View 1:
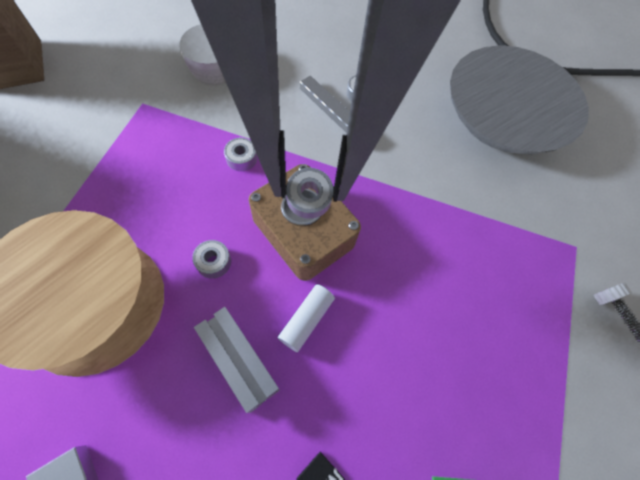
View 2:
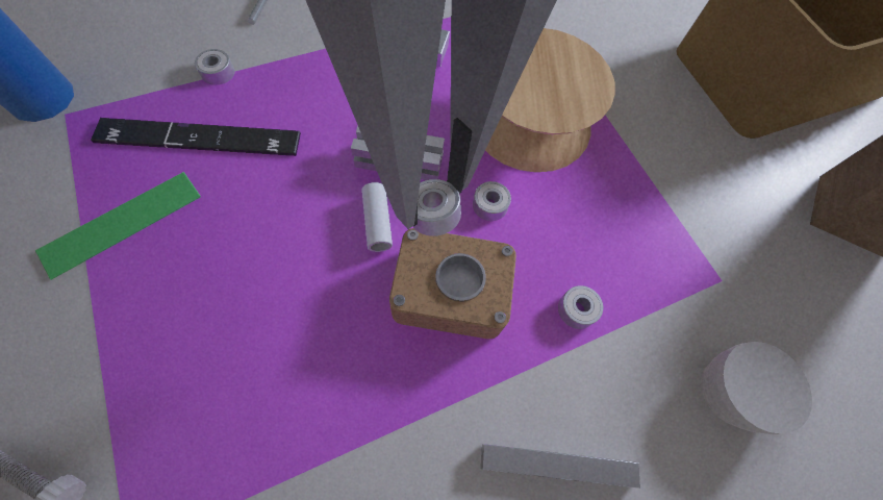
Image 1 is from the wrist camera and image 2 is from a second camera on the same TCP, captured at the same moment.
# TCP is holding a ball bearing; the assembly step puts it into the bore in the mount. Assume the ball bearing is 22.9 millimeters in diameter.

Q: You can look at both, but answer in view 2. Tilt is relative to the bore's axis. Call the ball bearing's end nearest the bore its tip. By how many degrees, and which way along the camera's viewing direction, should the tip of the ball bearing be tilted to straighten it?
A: 7° away from the camera
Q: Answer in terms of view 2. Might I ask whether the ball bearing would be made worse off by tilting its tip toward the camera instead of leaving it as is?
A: Yes
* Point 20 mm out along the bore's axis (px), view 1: (302, 188)
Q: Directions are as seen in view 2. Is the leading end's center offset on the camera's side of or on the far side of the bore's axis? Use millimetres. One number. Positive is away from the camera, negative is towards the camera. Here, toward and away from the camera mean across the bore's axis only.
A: 9
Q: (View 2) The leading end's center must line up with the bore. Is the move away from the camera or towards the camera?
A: Towards
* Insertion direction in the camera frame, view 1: [-0.06, 0.41, 0.91]
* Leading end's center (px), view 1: (309, 196)
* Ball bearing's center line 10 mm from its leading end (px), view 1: (309, 190)
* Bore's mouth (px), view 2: (461, 276)
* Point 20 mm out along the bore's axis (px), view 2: (465, 261)
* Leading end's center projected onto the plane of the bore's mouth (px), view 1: (307, 233)
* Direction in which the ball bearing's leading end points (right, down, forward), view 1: [-0.06, 0.21, 0.98]
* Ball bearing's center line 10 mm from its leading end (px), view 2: (432, 200)
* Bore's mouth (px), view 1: (302, 205)
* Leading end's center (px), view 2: (435, 214)
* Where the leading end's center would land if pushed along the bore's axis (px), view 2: (431, 254)
